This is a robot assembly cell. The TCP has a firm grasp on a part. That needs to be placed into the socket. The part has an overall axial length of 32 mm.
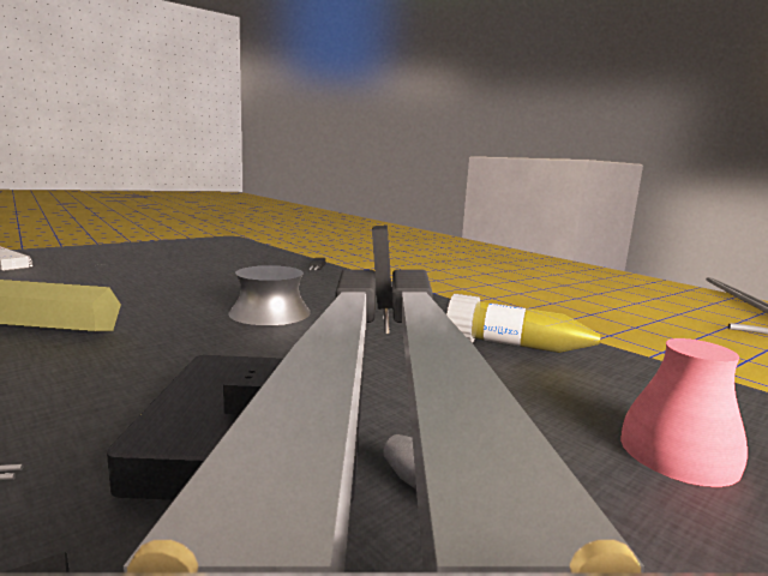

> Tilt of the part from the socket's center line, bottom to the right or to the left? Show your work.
Bottom at (386, 330)
30 mm back along its center line: (380, 232)
If it were straight, that would be at (392, 232)
The difference has a component of 11.9 px to the left
At about 3.43 px/mm, that's 11.9 / 3.43 = 3.5 mm
Its top leans asin(3.5 / 30) = 7° that way, so its bottom points to the right
Final answer: Right
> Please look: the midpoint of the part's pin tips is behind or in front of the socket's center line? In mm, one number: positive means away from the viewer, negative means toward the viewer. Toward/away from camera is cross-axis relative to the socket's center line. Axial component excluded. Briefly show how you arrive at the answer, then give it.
Bottom at (386, 330), socket at (250, 374)
Gap along the axis ≈ 7.1 mm
Pushed straight in, it lands at (385, 352)
Its miss has a component of 22.1 px away from the viewer
Scale that way ≈ 1.37 px/mm
Offset = 22.1 / 1.37 = 16.1 mm
Final answer: 16.1
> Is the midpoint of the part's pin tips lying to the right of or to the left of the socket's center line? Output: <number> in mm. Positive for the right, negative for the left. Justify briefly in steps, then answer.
Bottom at (386, 330), socket at (250, 374)
Gap along the axis ≈ 7.1 mm
Pushed straight in, it lands at (385, 352)
Its miss has a component of 134.0 px to the right
Scale that way ≈ 3.5 px/mm
Offset = 134.0 / 3.5 = 38.3 mm
Final answer: 38.3
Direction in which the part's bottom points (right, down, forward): [0.07, 0.97, 0.25]
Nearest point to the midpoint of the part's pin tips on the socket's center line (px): (250, 349)
